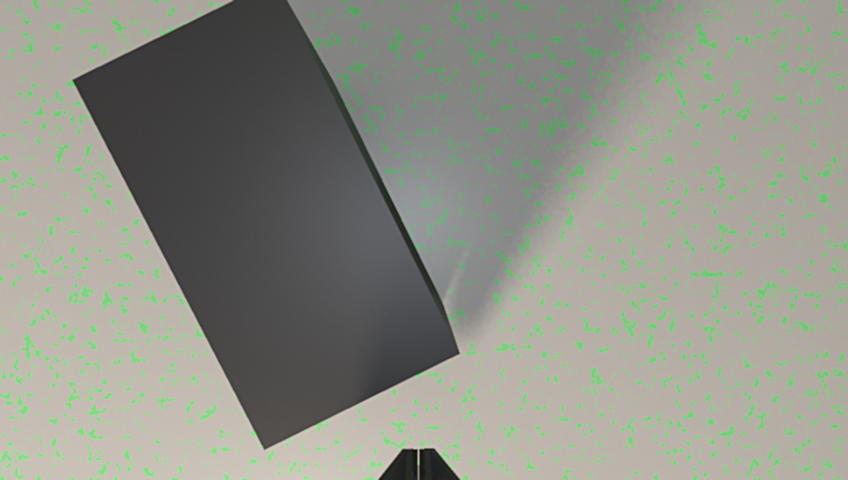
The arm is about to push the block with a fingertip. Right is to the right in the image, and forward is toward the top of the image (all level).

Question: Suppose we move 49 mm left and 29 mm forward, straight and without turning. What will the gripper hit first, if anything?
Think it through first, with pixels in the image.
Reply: Path of the gripper's tip: [418, 466] to [266, 381]
Height above the table: 25 mm to 25 mm
After 36 mm, a finger hits the block at [264, 449].
Answer: The block
